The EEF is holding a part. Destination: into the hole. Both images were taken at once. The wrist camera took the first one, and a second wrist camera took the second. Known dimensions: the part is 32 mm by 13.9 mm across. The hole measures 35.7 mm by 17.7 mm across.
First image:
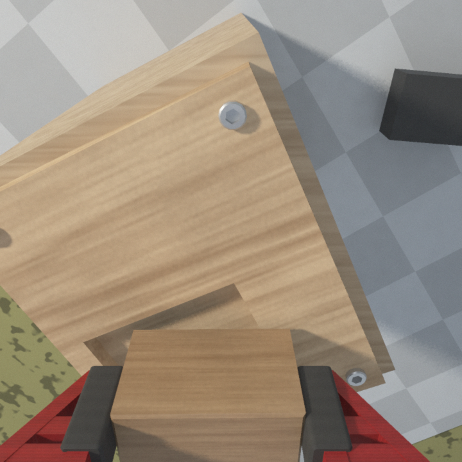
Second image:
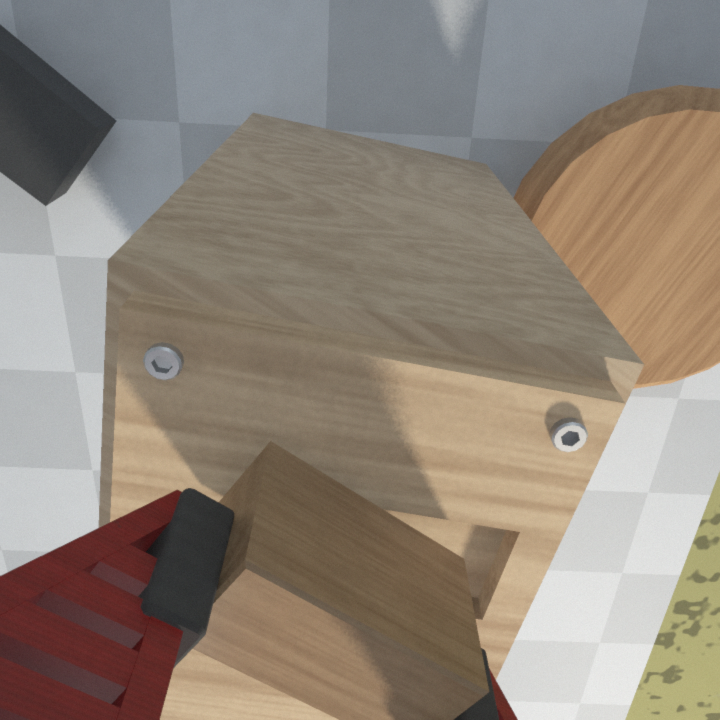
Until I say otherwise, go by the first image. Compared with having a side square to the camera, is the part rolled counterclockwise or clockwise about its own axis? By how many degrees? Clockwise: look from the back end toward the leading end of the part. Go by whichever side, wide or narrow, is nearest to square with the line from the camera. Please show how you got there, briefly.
Across its leading end, its midline runs from (139, 353) to (284, 351)
Square to the camera, that would run from (139, 350) to (284, 354)
So it's rolled about 3° counterclockwise
So: Counterclockwise, 3 degrees
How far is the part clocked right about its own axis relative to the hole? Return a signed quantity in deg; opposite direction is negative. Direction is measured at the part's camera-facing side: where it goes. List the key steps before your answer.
Across its leading end, its midline runs from (139, 353) to (284, 351)
Matched to the hole, that would run from (149, 375) to (279, 328)
So it's rolled about 26° right
So: 26
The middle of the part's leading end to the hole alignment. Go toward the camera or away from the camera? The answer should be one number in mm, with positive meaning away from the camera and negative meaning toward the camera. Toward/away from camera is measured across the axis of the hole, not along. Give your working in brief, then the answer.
The first image: leading end at (212, 352), hole at (176, 343)
The second image: leading end at (340, 532), hole at (378, 558)
Let g be the gap along the axis, d the offset away from the first image's camera, and s the offset to the right in the first image
s ≈ 7.9 mm
In the first image it looks 0.9 mm out along the axis: 0.69 g + 0.72 d - 0.04 s = 0.9
In the second image it looks -3.5 mm out along the axis: 0.7 g - 0.49 d - 0.51 s = -3.5
Solving: g = 1.2 mm, d = 0.6 mm
So: -0.6
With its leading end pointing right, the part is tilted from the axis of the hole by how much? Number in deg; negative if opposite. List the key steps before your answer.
Leading end at (212, 352)
20 mm back along its center line: (209, 437)
If it were straight, that would be at (208, 436)
The difference has a component of 1.0 px right
At about 5.79 px/mm, that's 1.0 / 5.79 = 0.2 mm
Its back end leans asin(0.2 / 20) = 1° that way, so its leading end points left
So: -1
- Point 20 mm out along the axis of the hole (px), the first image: (163, 424)
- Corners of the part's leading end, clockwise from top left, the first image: (136, 329), (286, 328), (283, 373), (142, 374)
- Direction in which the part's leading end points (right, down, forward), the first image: [-0.01, -0.48, 0.88]
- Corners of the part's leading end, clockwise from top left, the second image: (272, 443), (458, 556), (399, 609), (217, 507)
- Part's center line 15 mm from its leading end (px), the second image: (337, 622)
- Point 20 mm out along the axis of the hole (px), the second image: (383, 687)
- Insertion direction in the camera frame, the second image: [0.00, -0.47, 0.88]
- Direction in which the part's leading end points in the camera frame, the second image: [0.00, -0.46, 0.89]
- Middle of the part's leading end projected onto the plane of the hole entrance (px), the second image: (340, 526)
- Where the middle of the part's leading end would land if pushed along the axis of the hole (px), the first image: (212, 348)
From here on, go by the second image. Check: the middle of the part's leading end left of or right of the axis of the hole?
Left
